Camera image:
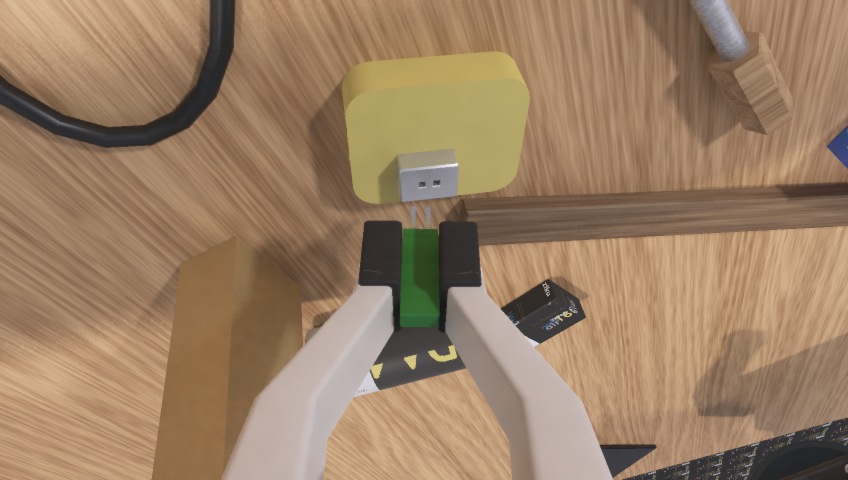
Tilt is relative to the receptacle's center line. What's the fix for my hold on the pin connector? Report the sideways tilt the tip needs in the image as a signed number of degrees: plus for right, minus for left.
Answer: -9.5°

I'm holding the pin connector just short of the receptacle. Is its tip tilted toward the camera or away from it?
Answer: Away from the camera.

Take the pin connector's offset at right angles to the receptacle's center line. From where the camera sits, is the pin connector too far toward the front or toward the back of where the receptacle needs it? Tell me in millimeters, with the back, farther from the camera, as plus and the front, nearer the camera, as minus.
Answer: +4 mm

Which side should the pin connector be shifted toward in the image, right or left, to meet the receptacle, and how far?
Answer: Right, 3 mm

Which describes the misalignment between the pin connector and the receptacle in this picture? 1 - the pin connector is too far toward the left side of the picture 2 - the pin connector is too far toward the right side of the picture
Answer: 1

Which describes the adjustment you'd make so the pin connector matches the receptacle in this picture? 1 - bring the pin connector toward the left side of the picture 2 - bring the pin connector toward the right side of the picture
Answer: 2
